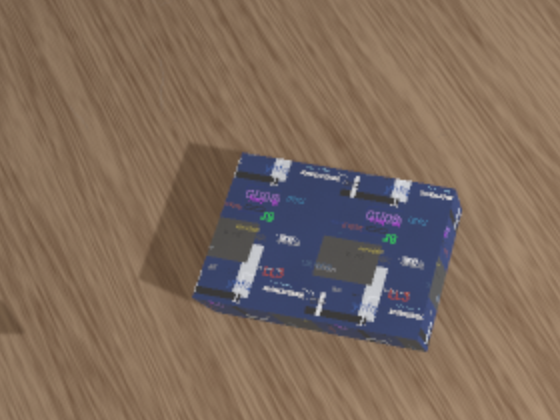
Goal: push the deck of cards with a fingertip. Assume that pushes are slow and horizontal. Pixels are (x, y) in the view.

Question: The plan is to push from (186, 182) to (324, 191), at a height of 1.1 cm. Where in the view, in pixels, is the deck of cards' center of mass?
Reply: (333, 251)

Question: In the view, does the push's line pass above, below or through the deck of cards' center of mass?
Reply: Above it

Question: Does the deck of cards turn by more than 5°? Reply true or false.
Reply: true
